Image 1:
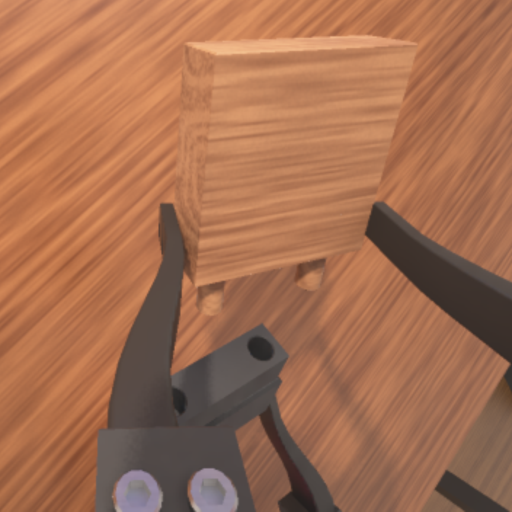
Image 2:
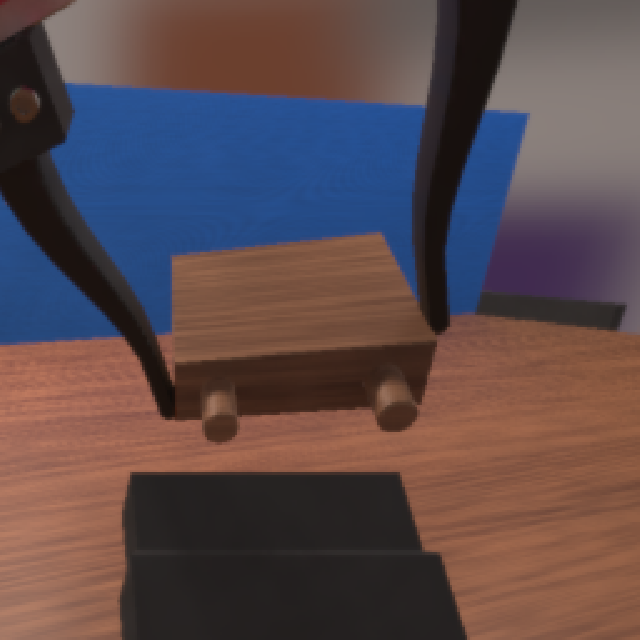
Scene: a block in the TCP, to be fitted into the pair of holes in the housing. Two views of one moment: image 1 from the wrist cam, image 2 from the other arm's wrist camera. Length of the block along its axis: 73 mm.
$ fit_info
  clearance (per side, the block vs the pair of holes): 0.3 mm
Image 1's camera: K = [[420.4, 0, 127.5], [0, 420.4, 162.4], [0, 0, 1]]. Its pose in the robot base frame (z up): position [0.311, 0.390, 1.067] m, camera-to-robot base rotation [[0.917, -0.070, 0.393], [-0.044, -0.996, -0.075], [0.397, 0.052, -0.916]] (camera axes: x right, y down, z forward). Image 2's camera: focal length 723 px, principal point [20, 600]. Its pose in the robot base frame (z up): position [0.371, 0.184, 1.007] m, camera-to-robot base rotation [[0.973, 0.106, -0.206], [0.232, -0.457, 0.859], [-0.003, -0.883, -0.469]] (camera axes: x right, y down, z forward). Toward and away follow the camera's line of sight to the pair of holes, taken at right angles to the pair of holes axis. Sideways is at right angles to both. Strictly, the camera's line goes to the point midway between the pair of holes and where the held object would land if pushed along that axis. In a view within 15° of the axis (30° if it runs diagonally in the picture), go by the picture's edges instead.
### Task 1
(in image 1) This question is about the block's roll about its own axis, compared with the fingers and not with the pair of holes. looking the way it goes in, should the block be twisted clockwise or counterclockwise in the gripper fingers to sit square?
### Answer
clockwise
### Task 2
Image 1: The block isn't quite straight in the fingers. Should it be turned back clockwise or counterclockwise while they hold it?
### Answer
It should be turned back clockwise, 16.5 degrees.
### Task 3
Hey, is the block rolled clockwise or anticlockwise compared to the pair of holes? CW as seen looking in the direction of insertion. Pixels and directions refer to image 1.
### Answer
clockwise
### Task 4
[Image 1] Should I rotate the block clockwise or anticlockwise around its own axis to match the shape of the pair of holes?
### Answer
anticlockwise
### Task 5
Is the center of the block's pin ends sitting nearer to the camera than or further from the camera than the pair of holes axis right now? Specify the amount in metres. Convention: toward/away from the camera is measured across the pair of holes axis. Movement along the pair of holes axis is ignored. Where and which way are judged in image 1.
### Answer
further, 0.017 m
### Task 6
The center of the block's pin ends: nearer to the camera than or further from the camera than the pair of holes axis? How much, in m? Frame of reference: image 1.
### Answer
further, 0.017 m
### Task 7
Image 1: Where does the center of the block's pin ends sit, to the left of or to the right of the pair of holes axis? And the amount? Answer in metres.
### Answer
right, 0.003 m
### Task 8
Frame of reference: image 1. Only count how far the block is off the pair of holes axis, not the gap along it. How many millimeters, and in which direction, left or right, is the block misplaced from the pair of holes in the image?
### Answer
3 mm, right
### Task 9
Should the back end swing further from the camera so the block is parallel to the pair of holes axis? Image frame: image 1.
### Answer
no
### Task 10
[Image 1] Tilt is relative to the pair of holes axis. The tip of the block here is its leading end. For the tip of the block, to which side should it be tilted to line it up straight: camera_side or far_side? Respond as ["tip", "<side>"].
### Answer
["tip", "far_side"]
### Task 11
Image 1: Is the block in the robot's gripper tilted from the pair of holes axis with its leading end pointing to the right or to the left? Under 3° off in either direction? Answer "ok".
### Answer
right
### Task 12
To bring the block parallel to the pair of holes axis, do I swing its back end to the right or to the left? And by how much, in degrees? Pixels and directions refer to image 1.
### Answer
right, 8.0°
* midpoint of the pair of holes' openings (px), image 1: [218, 373]
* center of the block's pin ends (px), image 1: [259, 295]
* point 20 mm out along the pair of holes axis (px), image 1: [229, 341]
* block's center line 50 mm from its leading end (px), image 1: [286, 137]
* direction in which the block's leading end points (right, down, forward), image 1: [-0.01, 0.91, 0.40]
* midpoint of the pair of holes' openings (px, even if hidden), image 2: [254, 493]
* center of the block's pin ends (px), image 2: [307, 424]
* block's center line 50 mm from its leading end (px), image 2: [280, 311]
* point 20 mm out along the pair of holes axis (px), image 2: [239, 410]
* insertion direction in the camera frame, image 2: [0.00, 0.88, -0.47]
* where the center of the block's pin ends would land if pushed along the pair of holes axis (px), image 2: [329, 514]
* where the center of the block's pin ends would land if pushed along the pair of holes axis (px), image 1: [245, 332]
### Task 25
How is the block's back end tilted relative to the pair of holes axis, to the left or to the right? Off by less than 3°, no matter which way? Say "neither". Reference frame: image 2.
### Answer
neither
